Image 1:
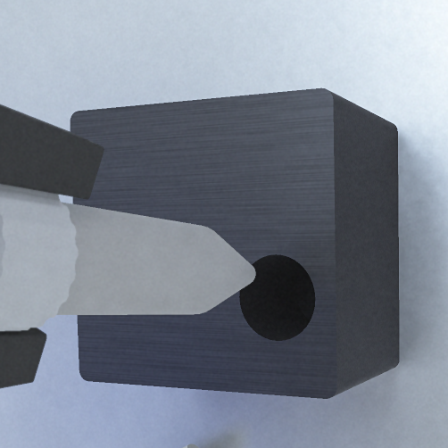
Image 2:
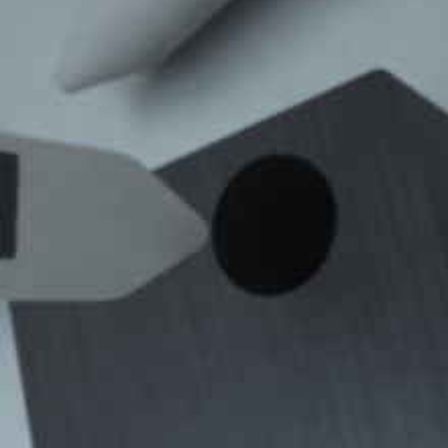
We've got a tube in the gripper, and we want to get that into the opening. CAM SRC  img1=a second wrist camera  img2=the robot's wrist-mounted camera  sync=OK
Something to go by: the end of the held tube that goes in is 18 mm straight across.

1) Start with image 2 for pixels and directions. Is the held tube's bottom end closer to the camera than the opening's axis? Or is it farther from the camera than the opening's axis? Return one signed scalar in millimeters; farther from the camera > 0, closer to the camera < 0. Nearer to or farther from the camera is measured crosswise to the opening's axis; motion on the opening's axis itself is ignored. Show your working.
Image 2: tip at x=194, y=232, opening at x=272, y=224
Image 1: tip at x=247, y=273, opening at x=276, y=297
Let g be the gap along the axis, d the offset away from image 2's camera, and s the offset downward in image 2
s ≈ 4.2 mm
In image 2 it looks 9.5 mm out along the axis: 0.56 g + 0.83 d - 0.02 s = 9.5
In image 1 it looks 5.6 mm out along the axis: 0.52 g - 0.58 d + 0.63 s = 5.6
Solving: g = 10.6 mm, d = 4.4 mm
Answer: 4.4
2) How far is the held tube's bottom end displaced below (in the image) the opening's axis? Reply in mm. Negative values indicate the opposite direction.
4.2
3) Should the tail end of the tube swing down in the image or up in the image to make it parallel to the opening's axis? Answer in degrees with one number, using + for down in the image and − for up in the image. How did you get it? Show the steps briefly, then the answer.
Tip at x=194, y=232
20 mm back along its center line: x=83, y=223
If it were straight, that would be at x=90, y=203
The difference has a component of 21.8 px down in the image
At about 8.51 px/mm, that's 21.8 / 8.51 = 2.6 mm
Its tail end leans asin(2.6 / 20) = 7° that way, so its tip points up in the image
Answer: -7
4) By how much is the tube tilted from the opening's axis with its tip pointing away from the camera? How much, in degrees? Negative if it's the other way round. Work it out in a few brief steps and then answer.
If it were straight, the tube would be seen about 38° from end-on
It's seen about 39° from end-on
Its tail end leans 39 - 38 = 1° farther from the camera, so its tip points closer to the camera
Answer: -1
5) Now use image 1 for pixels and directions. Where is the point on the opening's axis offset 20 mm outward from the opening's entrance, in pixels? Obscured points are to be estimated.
x=226, y=304
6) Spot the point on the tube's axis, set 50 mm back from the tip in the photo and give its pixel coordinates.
x=35, y=256
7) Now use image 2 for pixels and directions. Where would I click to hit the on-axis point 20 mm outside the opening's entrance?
x=186, y=195
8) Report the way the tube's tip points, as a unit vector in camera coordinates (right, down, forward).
[0.41, 0.03, 0.91]
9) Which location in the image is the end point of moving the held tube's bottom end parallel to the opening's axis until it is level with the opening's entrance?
x=239, y=245
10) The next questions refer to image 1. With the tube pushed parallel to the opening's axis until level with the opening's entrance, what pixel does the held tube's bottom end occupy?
x=272, y=272
